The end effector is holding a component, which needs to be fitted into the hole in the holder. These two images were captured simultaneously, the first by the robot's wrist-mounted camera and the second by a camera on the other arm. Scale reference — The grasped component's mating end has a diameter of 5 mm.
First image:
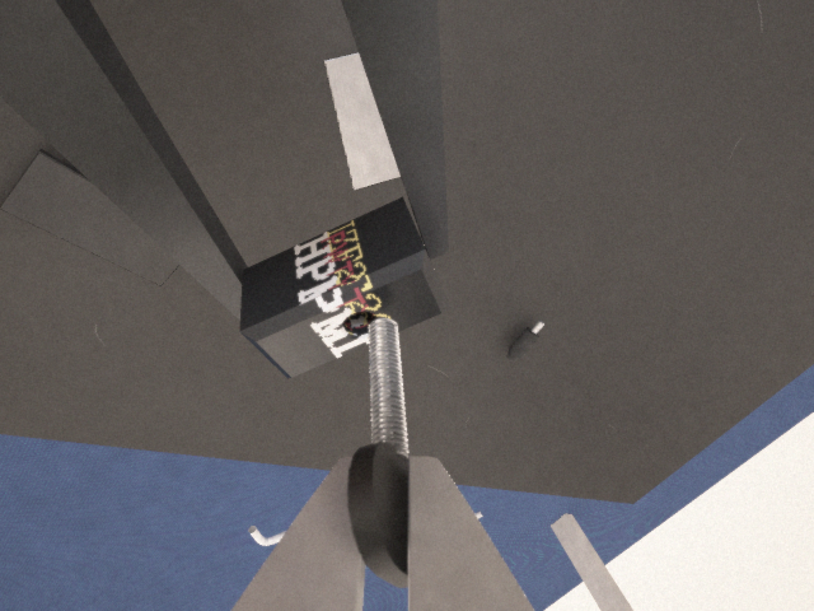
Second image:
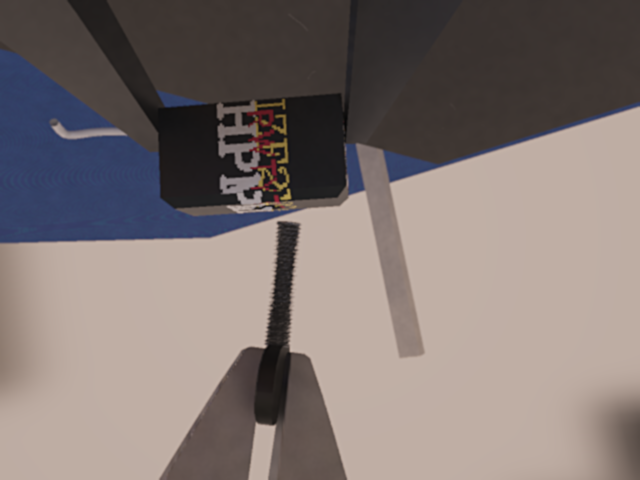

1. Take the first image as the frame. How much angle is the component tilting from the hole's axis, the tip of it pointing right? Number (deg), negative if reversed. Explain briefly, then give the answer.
Tip at [383, 327]
30 mm back along its center line: [394, 519]
If it were straight, that would be at [431, 509]
The difference has a component of 38.4 px left
At about 8.62 px/mm, that's 38.4 / 8.62 = 4.5 mm
Its tail end leans asin(4.5 / 30) = 9° that way, so its tip points right
Answer: +9

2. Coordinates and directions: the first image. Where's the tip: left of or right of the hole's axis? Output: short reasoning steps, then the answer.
Tip at [383, 327], hole at [360, 325]
Gap along the axis ≈ 3.3 mm
Pushed straight in, it lands at [379, 313]
Its miss has a component of 21.0 px right
Scale that way ≈ 5.93 px/mm
Offset = 21.0 / 5.93 = 3.5 mm
Answer: right

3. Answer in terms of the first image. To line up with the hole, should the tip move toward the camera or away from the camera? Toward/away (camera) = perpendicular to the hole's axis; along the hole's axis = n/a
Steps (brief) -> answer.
The first image: tip at [383, 327], hole at [360, 325]
The second image: tip at [289, 222], hole at [268, 207]
Let g be the gap along the axis, d the offset away from the first image's camera, and s the offset to the right in the first image
s ≈ 3.5 mm
In the first image it looks 1.0 mm out along the axis: 0.72 g + 0.69 d - 0.02 s = 1.0
In the second image it looks 3.0 mm out along the axis: 0.99 g + 0.14 d + 0.01 s = 3.0
Solving: g = 3.3 mm, d = -1.8 mm
Answer: away

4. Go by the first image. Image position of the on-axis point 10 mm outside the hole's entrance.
[370, 371]

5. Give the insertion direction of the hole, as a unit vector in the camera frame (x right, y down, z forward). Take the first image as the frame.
[-0.22, -0.67, 0.70]

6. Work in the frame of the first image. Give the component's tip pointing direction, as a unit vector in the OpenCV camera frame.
[-0.08, -0.71, 0.69]

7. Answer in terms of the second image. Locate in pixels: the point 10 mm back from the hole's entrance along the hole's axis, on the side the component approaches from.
[271, 259]

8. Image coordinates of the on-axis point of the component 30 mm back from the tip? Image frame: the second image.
[273, 384]

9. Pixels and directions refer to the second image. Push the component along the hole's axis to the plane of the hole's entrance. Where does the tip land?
[288, 205]
